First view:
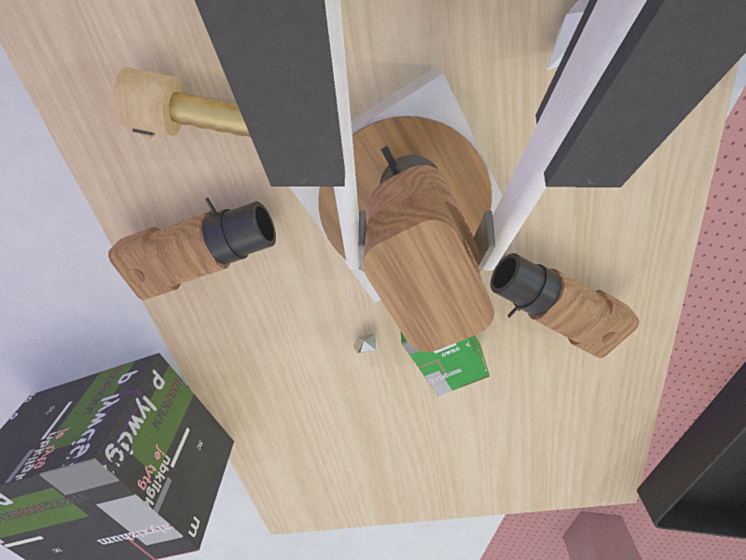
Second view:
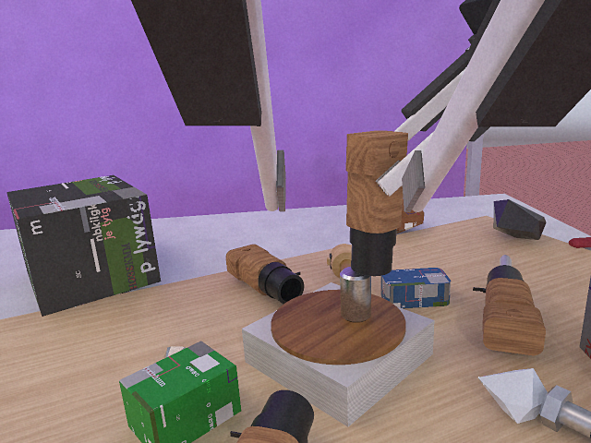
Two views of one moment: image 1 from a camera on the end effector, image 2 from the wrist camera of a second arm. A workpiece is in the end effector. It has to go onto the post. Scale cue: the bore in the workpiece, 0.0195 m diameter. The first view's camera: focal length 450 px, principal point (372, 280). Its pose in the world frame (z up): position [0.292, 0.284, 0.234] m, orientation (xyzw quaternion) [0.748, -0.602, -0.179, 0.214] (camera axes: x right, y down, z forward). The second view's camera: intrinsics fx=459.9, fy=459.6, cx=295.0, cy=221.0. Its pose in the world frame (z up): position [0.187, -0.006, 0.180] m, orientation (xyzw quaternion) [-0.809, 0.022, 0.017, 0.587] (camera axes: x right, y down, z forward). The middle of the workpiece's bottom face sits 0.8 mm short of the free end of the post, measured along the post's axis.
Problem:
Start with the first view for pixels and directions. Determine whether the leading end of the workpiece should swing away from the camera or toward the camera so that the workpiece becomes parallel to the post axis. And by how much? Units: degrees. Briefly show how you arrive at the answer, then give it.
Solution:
If it were straight, the workpiece would be seen about 21° from end-on
It's seen about 18° from end-on
Its rear end leans 21 - 18 = 3° toward the camera, so its leading end points away from the camera
=> toward, 3°
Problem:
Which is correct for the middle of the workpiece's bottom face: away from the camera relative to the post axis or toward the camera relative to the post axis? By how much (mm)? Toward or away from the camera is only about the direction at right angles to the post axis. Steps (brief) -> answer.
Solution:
The first view: leading end at (410, 186), post at (408, 209)
The second view: leading end at (371, 268), post at (355, 271)
Let g be the gap along the axis, d the offset away from the first view's camera, and s the offset to the right in the first view
s ≈ 2.4 mm
In the first view it looks -8.8 mm out along the axis: 0.4 g + 0.92 d - 0.01 s = -8.8
In the second view it looks 2.0 mm out along the axis: 0.91 g - 0.21 d - 0.36 s = 2.0
Solving: g = 0.9 mm, d = -9.9 mm
=> toward, 9.9 mm
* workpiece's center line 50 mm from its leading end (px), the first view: (420, 236)
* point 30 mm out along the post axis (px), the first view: (413, 242)
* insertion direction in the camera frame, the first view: [0.01, -0.54, 0.84]
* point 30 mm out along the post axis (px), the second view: (354, 225)
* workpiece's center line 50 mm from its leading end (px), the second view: (375, 189)
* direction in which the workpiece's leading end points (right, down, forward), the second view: [0.00, 0.96, 0.29]
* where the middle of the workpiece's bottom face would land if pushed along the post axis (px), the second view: (371, 269)
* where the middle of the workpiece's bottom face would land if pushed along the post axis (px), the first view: (410, 185)
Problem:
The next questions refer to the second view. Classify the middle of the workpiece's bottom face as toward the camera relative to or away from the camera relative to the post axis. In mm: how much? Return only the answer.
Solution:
away, 3.2 mm
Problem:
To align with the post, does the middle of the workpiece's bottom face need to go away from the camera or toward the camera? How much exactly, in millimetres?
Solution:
toward, 3.2 mm
